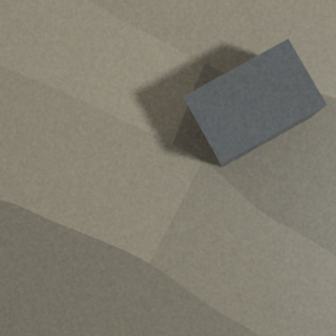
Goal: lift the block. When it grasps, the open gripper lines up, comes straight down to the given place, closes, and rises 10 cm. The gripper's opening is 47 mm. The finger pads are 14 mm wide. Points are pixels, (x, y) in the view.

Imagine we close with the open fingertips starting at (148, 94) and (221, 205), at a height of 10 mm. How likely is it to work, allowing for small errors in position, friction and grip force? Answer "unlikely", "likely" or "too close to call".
too close to call
